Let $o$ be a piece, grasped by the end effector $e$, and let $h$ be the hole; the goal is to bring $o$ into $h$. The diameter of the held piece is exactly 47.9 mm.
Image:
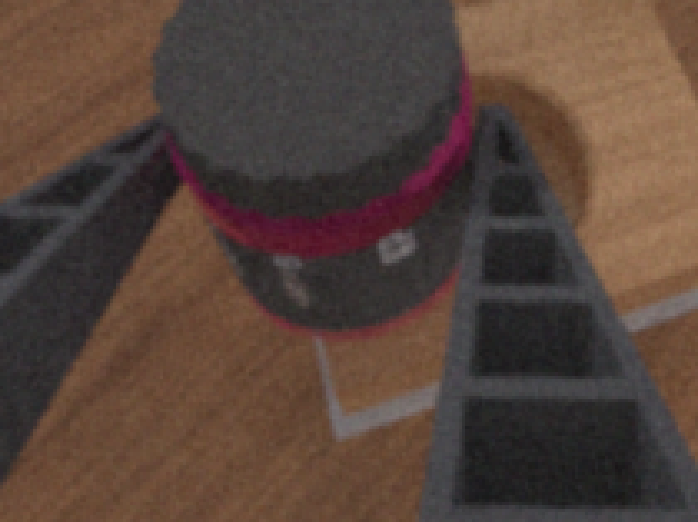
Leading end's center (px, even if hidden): (359, 224)
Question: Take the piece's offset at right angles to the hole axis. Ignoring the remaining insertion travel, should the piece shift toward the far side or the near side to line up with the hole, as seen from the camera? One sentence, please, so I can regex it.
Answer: It should shift toward the far side.
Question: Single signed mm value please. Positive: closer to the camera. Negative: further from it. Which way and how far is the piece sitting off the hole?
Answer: 12.1
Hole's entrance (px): (477, 170)
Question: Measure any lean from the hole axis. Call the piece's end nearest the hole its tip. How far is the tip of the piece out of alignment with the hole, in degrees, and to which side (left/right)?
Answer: 3 degrees, right
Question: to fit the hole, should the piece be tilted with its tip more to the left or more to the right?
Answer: left
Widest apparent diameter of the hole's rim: 227 px
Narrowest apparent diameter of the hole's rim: 213 px
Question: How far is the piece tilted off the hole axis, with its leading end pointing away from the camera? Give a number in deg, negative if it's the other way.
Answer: -6
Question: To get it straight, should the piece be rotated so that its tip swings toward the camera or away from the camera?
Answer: Away from the camera
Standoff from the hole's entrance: 6.8 mm
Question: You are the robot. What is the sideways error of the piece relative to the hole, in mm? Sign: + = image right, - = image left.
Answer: -25.0 mm
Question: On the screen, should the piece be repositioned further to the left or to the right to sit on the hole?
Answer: It should be repositioned further to the right.
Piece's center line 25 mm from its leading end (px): (341, 161)
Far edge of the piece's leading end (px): (359, 130)
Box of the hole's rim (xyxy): [362, 71, 589, 285]
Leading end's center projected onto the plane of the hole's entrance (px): (361, 235)
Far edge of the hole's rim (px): (468, 71)
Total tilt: 7 degrees
